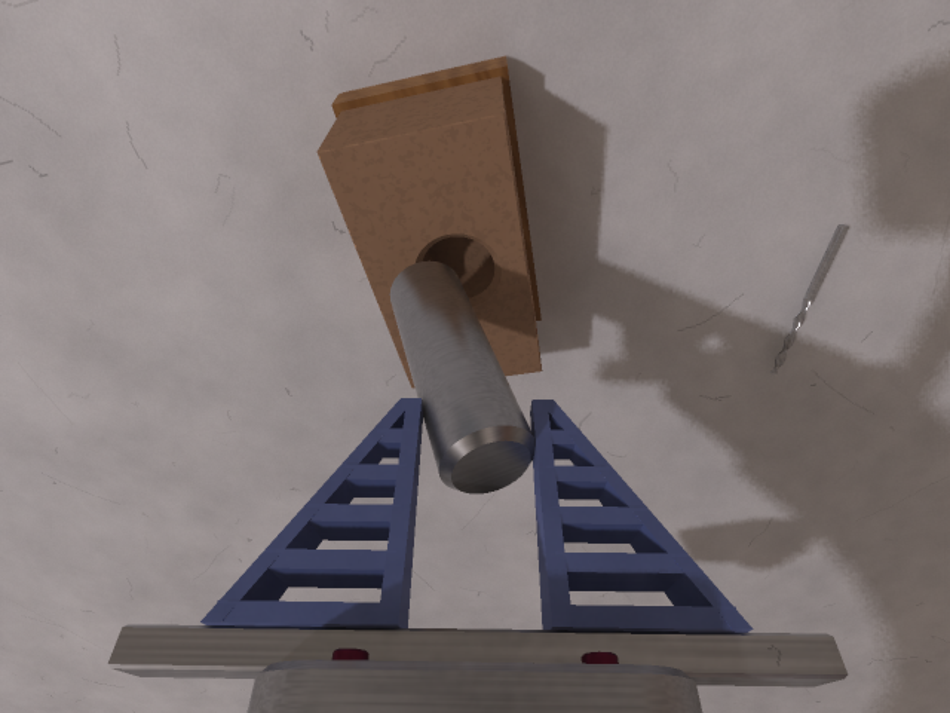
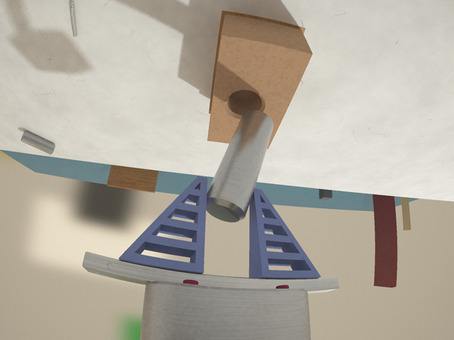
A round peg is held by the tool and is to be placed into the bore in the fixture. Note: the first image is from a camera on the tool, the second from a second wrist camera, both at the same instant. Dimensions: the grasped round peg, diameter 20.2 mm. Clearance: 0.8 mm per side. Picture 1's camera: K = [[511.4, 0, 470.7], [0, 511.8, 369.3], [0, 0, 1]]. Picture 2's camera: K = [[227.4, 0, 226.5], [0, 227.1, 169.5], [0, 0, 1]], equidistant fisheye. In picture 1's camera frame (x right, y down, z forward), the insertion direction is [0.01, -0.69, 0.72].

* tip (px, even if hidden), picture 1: (424, 289)
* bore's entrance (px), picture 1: (458, 273)
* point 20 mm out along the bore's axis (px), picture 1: (455, 314)
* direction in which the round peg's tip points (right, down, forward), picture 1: [-0.27, -0.66, 0.71]
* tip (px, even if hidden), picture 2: (257, 121)
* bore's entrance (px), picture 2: (244, 105)
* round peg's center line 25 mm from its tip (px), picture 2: (246, 150)
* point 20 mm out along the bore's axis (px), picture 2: (244, 129)
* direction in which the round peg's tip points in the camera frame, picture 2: [0.33, -0.77, 0.55]
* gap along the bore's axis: 9.5 mm
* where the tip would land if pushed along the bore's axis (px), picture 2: (257, 110)
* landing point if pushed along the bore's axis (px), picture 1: (427, 270)
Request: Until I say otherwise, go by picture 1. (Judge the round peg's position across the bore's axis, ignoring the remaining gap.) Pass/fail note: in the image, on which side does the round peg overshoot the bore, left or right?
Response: Left
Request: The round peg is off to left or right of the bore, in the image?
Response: Left
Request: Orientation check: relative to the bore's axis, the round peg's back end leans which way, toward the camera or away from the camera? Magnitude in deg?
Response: 3° toward
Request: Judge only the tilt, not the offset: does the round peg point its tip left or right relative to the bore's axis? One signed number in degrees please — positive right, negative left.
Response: -16
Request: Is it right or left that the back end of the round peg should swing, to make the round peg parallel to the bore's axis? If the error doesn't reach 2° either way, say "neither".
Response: left
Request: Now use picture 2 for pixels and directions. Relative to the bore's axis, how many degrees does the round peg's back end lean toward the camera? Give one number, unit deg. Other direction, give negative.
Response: 6
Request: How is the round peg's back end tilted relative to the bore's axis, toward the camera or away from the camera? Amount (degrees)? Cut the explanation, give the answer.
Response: 6° toward
